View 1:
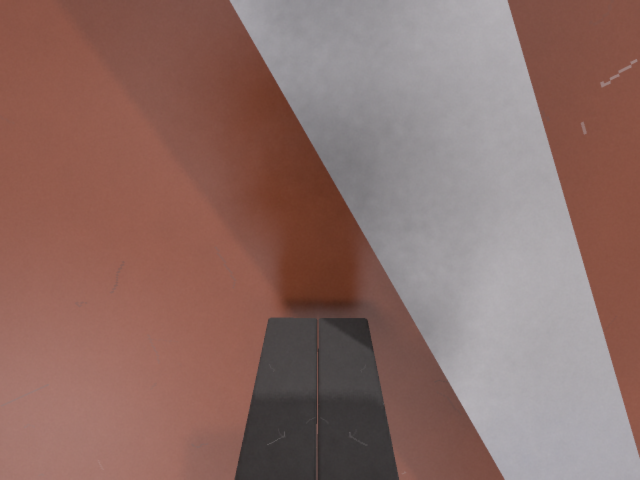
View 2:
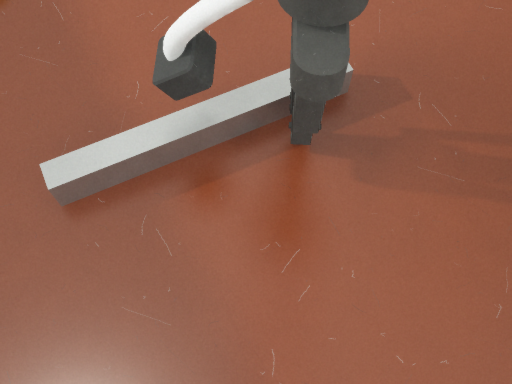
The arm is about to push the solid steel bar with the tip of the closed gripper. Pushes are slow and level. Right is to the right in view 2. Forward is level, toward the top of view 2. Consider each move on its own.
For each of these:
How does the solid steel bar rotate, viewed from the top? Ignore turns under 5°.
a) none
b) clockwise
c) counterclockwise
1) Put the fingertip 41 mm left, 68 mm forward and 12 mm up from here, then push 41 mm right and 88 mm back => b
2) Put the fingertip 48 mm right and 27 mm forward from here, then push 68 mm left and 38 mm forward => c
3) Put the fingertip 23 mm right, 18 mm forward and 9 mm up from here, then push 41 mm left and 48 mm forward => c
